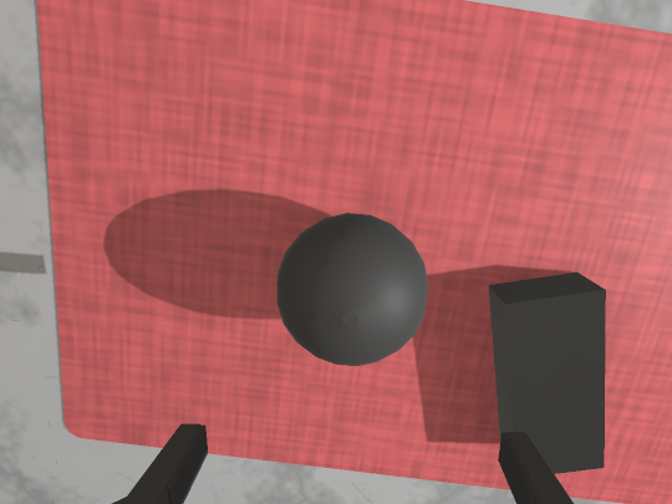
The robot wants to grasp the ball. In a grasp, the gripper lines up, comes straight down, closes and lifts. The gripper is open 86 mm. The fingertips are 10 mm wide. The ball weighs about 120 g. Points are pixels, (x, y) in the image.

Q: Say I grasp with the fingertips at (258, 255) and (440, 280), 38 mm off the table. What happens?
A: It's held firmly, and lifts cleanly.
